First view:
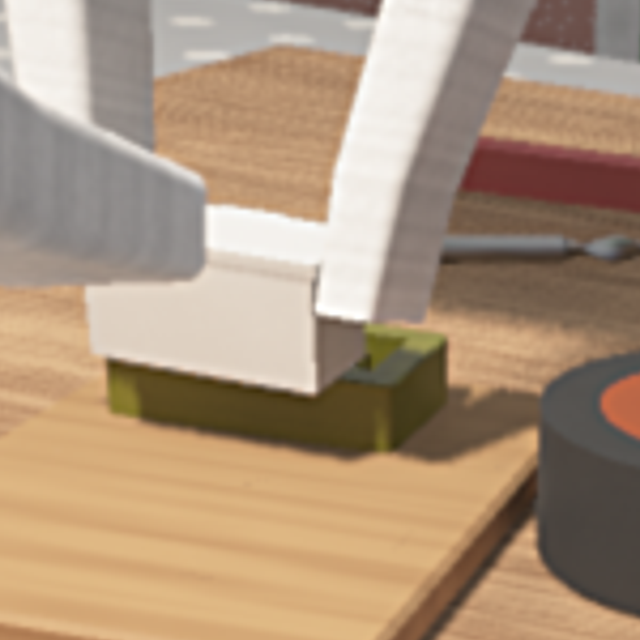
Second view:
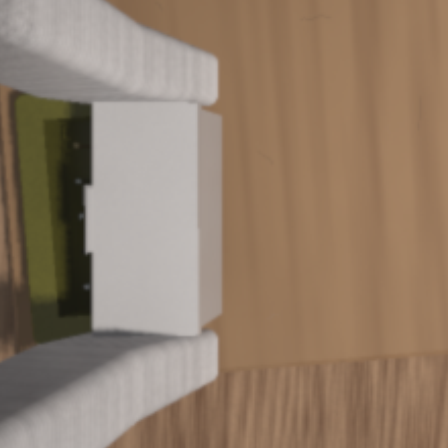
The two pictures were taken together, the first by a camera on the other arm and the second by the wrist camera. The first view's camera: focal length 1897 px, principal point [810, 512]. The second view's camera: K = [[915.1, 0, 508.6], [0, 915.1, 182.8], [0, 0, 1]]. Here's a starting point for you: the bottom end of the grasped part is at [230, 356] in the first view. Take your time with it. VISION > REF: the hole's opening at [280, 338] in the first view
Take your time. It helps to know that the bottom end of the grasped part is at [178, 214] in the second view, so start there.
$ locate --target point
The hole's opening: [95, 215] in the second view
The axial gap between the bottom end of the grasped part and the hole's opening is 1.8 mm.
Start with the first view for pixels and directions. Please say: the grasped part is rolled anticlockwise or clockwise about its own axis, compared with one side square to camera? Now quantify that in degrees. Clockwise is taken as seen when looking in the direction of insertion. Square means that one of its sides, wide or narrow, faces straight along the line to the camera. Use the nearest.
Clockwise, 31°
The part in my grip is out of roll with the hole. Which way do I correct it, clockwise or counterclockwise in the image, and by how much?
Counterclockwise, by 4°.
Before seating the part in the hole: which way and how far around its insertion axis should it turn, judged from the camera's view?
counterclockwise 4°
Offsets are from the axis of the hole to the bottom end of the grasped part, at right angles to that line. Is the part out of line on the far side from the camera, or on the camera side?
On the camera side, 12 mm.
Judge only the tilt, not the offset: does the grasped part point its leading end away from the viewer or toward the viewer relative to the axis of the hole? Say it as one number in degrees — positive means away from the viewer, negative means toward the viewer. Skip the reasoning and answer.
3
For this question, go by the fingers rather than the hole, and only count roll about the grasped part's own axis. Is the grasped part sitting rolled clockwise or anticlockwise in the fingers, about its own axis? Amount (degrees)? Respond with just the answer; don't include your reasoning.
0°
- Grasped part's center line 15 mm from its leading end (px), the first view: [223, 252]
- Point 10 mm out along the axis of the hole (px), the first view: [278, 271]
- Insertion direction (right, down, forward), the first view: [-0.08, 0.91, 0.40]
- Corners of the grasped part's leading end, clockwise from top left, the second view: [133, 115], [222, 116], [222, 312], [133, 313]
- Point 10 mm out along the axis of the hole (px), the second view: [70, 218]
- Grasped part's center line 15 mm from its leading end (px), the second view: [152, 218]
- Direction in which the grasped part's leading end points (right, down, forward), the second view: [-0.10, 0.00, 1.00]
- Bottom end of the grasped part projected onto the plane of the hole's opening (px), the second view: [181, 214]
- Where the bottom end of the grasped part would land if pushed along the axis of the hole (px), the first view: [231, 369]
